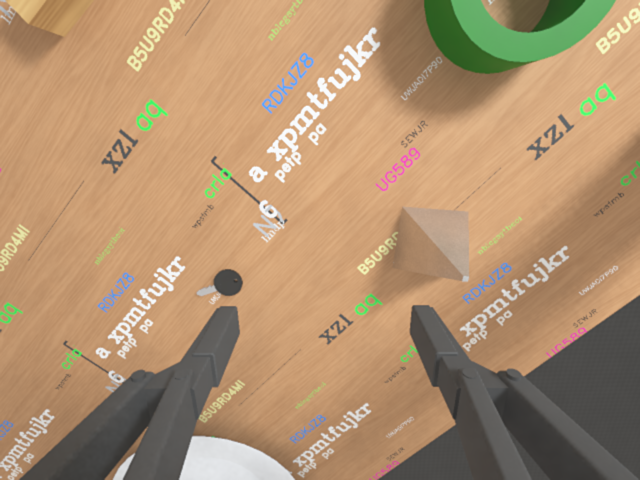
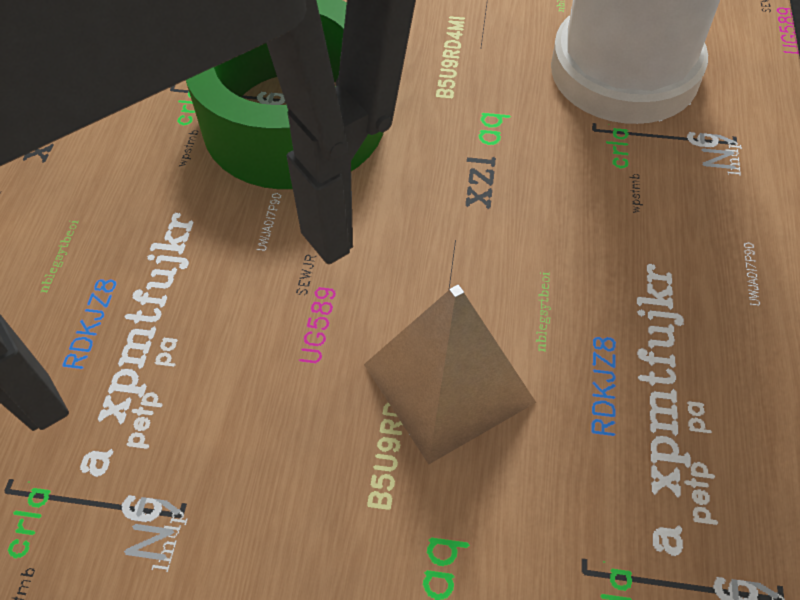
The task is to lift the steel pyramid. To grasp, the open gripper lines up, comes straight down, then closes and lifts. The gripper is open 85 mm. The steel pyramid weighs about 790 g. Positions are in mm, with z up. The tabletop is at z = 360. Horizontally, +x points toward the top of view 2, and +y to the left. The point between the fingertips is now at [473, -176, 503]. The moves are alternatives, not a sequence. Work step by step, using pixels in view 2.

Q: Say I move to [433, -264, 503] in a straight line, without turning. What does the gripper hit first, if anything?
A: Path of the gripper's tip: [192, 317] to [495, 441]
Height above the table: 143 mm to 143 mm
Nothing is in the way.
Answer: Nothing

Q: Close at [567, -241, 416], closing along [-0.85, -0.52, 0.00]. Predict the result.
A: Open fingertips: [360, 176] and [461, 306]
Their height above the table: 56 mm
Way in: a finger hits the steel pyramid at [458, 285].
Answer: A finger hits the steel pyramid on the way in.

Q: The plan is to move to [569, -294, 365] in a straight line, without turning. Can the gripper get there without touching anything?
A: Path of the gripper's tip: [192, 317] to [514, 295]
Height above the table: 143 mm to 5 mm
After 165 mm, a finger hits the steel pyramid at [407, 356].
Answer: No.
